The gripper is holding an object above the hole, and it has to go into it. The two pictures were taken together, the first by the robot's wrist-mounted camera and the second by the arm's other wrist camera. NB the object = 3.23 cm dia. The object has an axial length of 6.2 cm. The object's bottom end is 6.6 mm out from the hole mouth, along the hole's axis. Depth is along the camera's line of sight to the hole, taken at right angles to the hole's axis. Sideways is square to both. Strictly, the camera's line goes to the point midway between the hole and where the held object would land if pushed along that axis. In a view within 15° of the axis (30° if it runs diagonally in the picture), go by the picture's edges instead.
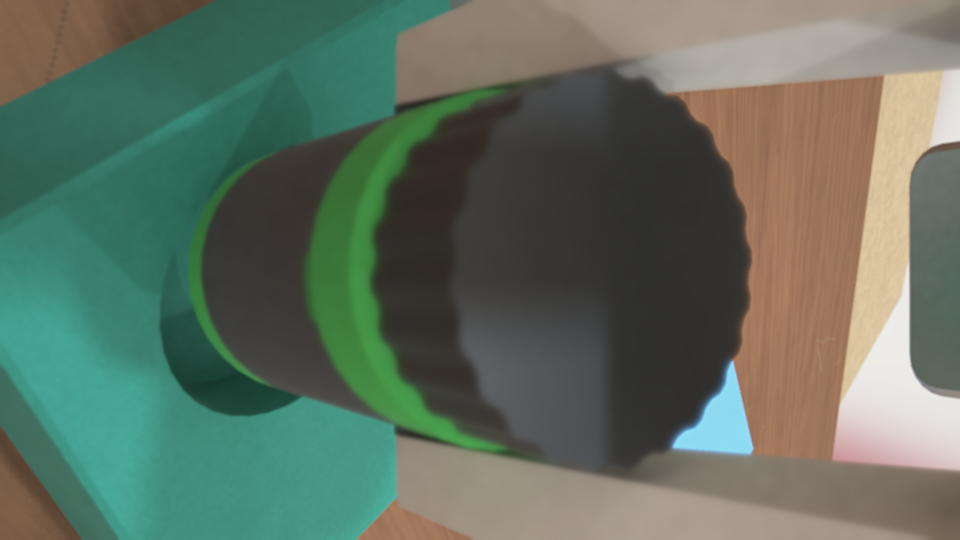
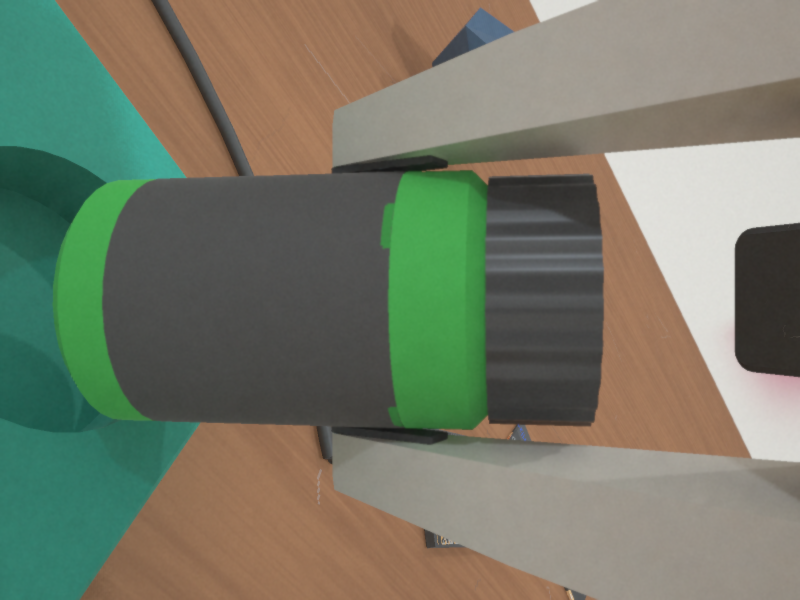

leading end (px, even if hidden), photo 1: [304, 269]
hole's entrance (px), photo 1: [286, 284]
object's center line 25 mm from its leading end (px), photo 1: [391, 269]
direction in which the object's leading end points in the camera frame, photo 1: [-0.55, 0.00, 0.83]
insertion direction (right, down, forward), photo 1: [-0.78, -0.31, 0.55]
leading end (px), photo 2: [119, 300]
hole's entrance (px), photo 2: [60, 285]
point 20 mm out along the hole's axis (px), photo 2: [156, 234]
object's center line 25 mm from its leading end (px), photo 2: [295, 300]
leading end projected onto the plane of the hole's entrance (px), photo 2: [89, 314]
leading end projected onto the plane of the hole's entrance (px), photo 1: [273, 255]
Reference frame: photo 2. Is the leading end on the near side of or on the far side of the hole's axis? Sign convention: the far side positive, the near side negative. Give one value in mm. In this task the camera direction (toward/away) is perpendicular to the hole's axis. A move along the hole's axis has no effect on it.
1.6
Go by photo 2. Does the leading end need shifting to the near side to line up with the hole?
yes
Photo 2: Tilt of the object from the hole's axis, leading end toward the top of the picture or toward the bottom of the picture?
up
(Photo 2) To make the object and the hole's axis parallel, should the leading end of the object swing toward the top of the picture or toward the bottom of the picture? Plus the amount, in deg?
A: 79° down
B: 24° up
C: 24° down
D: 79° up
C
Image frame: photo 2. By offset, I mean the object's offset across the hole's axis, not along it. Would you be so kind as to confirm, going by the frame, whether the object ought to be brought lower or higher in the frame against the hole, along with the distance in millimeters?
Higher, 5.4 mm
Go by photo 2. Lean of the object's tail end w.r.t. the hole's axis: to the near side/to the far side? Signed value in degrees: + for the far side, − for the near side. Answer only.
14
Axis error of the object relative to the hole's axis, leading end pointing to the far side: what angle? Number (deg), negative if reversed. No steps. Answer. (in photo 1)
26
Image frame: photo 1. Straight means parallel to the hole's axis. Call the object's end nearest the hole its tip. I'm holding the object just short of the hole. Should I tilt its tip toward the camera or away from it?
Toward the camera.
